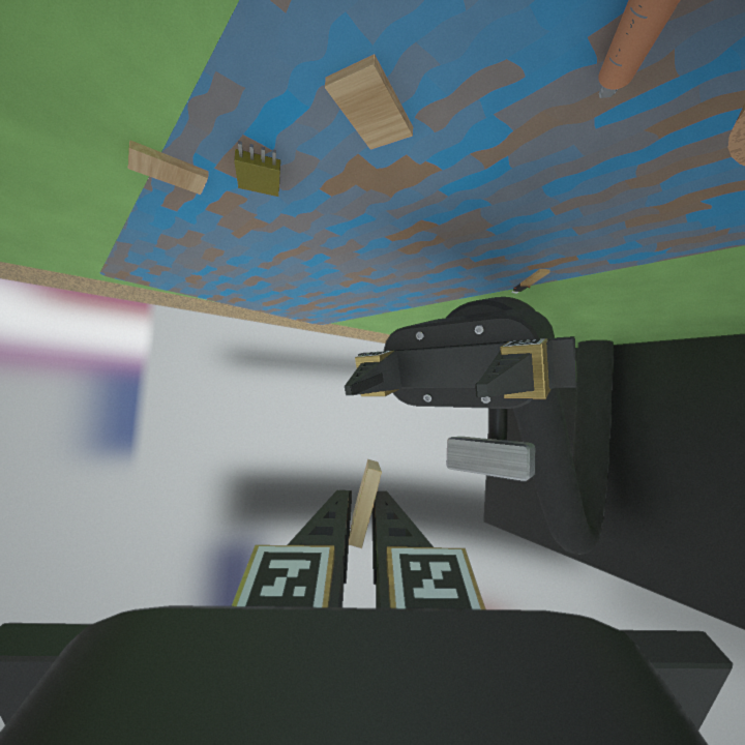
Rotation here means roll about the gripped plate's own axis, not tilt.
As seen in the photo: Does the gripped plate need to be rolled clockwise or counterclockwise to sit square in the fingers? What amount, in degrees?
14 deg counterclockwise

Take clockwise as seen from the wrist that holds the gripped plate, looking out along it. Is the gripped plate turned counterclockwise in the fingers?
no

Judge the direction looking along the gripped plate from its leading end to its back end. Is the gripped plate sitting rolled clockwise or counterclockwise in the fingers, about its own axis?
counterclockwise

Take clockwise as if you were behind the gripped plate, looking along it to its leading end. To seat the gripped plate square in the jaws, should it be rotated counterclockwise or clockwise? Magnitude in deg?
14 deg counterclockwise
